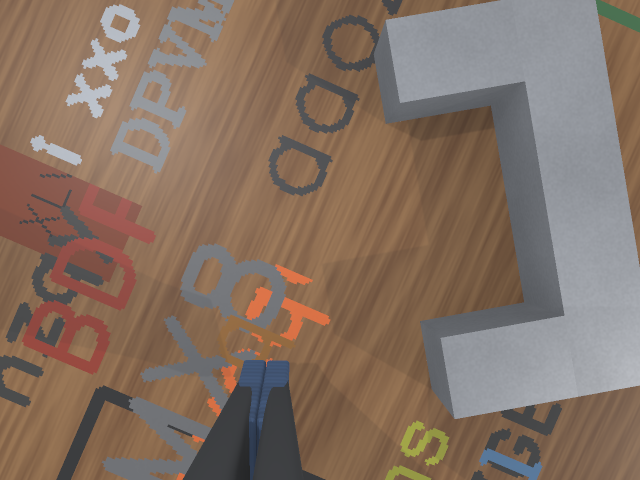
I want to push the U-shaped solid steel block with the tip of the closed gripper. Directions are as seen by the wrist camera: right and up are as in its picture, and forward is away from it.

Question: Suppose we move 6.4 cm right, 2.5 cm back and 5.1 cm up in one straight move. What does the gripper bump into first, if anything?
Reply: Nothing
